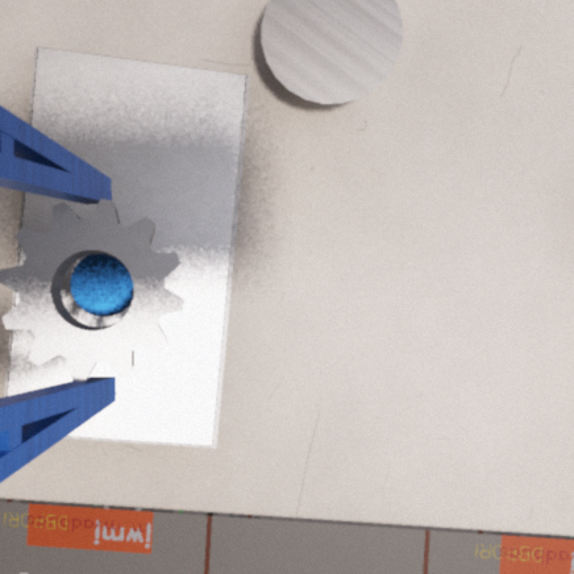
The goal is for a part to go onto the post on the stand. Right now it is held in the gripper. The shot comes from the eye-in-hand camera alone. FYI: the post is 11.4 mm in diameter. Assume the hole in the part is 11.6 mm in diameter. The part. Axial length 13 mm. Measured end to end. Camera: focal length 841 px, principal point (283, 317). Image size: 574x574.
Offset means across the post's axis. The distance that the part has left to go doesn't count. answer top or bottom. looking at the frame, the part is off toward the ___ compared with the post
bottom
